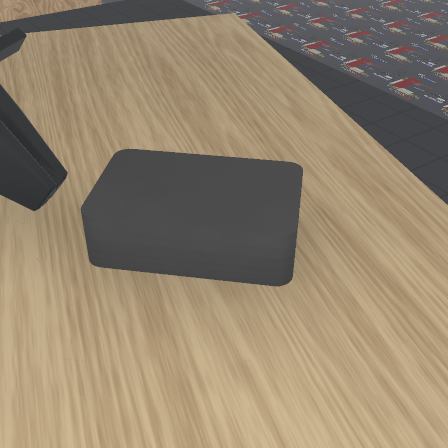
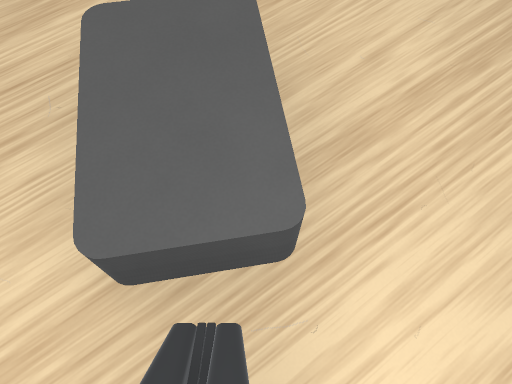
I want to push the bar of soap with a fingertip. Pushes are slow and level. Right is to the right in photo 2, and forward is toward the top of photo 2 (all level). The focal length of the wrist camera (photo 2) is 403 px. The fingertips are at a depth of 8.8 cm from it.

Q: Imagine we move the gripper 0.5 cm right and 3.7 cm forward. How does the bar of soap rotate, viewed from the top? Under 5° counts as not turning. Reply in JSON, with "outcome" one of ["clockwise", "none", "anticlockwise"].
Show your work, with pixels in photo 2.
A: The push goes from (208, 350) to (236, 199).
In photo 2, it goes mostly up.
The center of mass is at (186, 126). Projected to the push's height, it's at (185, 121).
The push's line passes right of the center of mass.
Pushing up, right of the center of mass, turns it counterclockwise.
Answer: {"outcome": "anticlockwise"}
